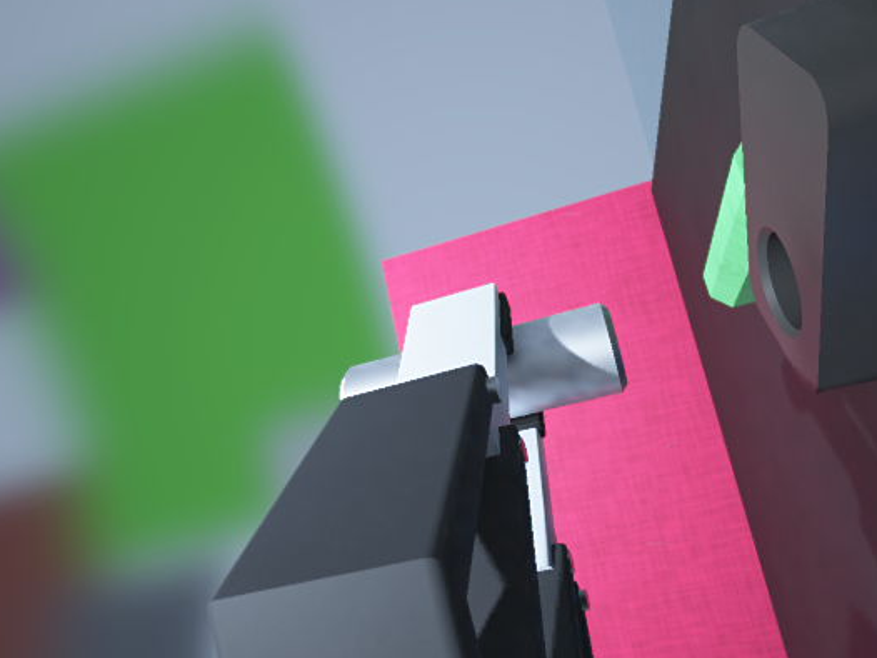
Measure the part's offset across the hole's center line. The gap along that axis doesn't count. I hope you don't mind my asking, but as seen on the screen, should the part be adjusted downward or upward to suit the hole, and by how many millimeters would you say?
Upward, 5 mm

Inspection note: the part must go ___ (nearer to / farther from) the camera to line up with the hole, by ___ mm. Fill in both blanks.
Farther from, 6 mm
